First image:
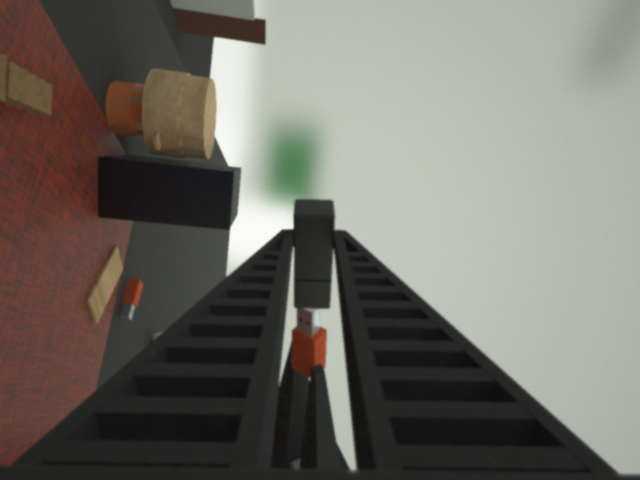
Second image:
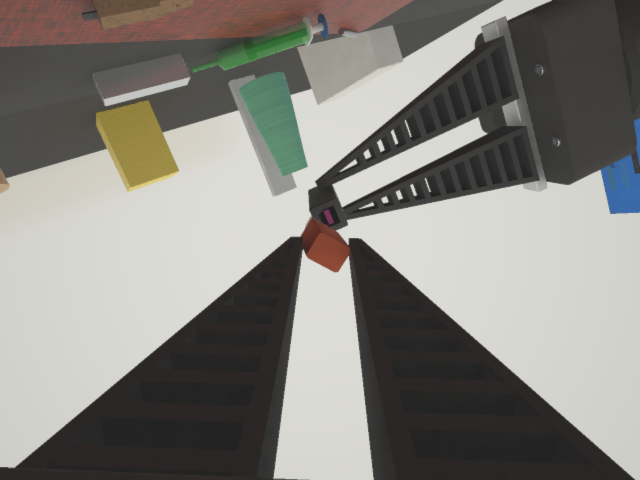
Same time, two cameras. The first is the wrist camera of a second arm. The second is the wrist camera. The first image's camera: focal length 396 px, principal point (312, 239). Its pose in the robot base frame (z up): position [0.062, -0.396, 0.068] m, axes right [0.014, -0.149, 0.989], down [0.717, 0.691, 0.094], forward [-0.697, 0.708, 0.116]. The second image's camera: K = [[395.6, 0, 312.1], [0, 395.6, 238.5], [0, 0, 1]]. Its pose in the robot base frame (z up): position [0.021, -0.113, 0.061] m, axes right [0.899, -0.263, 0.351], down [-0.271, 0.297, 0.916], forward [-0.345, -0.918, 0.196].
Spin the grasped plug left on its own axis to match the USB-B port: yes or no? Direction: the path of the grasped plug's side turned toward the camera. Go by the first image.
no
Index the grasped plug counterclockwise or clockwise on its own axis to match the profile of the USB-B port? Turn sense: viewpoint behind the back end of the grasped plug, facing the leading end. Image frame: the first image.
clockwise
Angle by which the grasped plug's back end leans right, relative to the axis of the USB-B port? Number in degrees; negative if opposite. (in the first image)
0.2
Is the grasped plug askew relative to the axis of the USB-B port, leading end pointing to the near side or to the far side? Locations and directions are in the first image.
far side
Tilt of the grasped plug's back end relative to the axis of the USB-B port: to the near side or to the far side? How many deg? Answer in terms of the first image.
near side, 7.5°
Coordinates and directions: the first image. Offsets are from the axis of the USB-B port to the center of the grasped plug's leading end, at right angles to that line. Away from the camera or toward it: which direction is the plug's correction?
Toward the camera.
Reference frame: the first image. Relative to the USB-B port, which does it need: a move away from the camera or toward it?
toward
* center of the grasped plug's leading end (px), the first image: (309, 305)
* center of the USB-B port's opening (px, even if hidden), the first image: (312, 298)
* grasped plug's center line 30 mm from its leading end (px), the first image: (308, 363)
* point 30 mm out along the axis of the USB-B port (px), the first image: (310, 353)
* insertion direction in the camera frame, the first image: [0.02, -0.86, -0.51]
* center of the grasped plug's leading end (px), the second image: (314, 228)
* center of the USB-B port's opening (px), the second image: (328, 217)
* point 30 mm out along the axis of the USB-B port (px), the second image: (334, 240)
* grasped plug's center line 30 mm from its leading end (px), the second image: (327, 250)
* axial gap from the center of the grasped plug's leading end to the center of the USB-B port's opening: 9.4 mm
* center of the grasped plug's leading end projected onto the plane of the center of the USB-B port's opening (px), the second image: (313, 221)
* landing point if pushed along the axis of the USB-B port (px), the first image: (310, 287)
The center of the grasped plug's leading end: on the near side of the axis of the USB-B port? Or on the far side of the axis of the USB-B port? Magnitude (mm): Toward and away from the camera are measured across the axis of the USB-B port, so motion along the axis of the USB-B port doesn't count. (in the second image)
far side, 0.9 mm
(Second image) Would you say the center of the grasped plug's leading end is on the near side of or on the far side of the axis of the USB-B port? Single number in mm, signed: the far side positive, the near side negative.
0.9
